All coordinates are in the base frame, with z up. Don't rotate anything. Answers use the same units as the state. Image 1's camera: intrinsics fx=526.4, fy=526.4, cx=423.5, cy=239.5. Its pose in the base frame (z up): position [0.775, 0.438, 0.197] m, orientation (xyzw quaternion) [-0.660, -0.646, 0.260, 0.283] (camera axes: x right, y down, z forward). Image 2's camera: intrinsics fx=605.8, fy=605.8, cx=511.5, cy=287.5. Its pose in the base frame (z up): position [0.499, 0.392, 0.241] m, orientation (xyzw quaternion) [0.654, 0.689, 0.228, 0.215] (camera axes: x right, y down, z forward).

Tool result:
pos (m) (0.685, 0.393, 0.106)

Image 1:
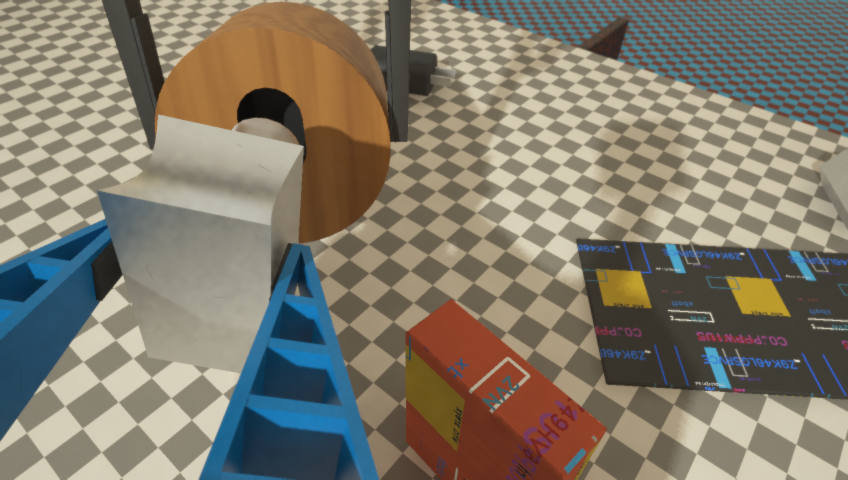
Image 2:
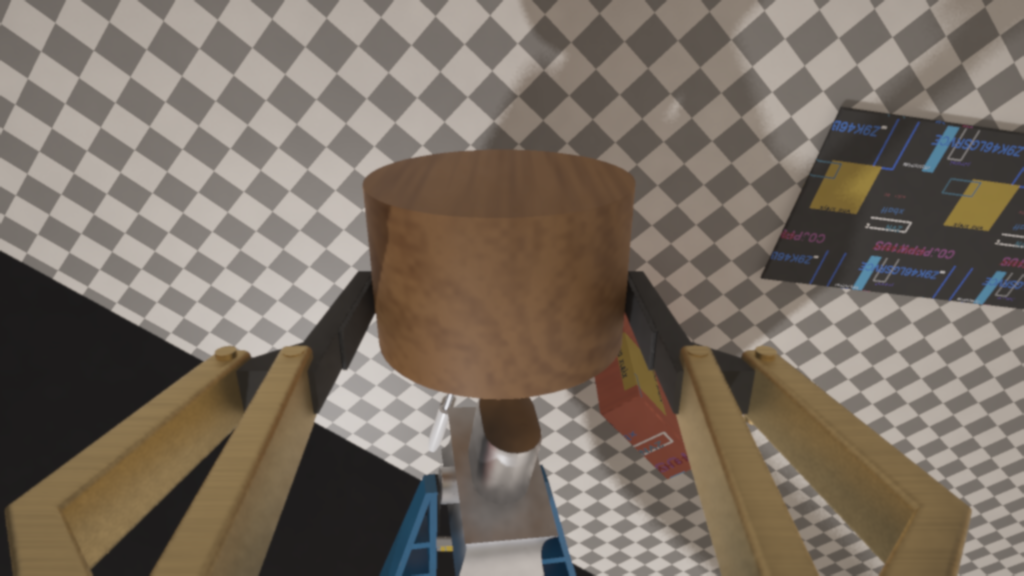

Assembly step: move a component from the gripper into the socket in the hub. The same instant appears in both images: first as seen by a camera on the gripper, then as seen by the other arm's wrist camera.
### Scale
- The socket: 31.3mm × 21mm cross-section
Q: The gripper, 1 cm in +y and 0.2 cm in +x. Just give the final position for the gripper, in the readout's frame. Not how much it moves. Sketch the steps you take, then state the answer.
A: Now at (0.685, 0.393, 0.106)
Move by (0.002, 0.010, 0.000)
x: 0.685 + 0.002 = 0.687
y: 0.393 + 0.010 = 0.403
z: 0.106 + 0.000 = 0.106
Answer: (0.687, 0.403, 0.106)
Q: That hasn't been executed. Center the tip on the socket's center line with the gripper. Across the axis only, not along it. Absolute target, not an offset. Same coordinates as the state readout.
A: (0.686, 0.390, 0.103)
